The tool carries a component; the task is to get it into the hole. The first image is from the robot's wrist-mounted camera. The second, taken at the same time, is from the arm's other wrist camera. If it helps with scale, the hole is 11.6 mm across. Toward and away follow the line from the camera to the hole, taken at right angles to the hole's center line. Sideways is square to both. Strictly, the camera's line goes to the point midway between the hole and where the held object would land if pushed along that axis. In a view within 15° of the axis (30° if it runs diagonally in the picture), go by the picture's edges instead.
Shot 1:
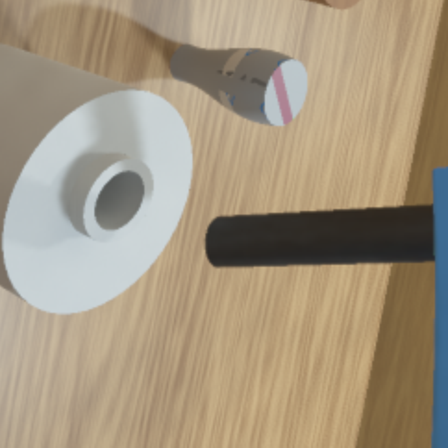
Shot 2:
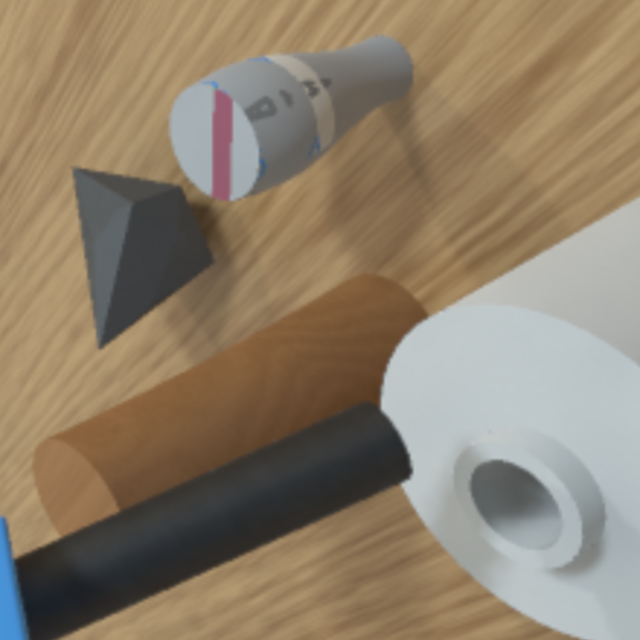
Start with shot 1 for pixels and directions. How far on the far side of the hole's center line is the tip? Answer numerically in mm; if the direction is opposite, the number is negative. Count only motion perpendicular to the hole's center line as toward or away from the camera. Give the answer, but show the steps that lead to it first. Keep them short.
Shot 1: tip at (219, 241), hole at (120, 200)
Shot 2: tip at (385, 440), hole at (514, 504)
Let g be the gap along the axis, d the offset away from shot 1's camera, and s the offset downward in shot 1
s ≈ -0.5 mm
In shot 1 it looks 20.7 mm out along the axis: 0.73 g + 0.69 d = 20.7
In shot 2 it looks 5.8 mm out along the axis: 0.74 g - 0.35 d - 0.58 s = 5.8
Solving: g = 14.4 mm, d = 14.7 mm
Answer: 14.7

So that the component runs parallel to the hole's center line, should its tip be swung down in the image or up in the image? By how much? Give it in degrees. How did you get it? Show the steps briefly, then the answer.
Tip at (219, 241)
30 mm back along its center line: (357, 236)
If it were straight, that would be at (344, 297)
The difference has a component of 61.4 px up in the image
At about 5.86 px/mm, that's 61.4 / 5.86 = 10.5 mm
Its tail end leans asin(10.5 / 30) = 20° that way, so its tip points down in the image
Answer: Up, 20°
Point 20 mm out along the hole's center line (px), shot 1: (196, 234)
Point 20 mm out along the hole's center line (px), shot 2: (401, 584)
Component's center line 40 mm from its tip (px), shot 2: (63, 586)
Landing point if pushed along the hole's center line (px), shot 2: (467, 389)
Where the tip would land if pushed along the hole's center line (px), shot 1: (167, 218)
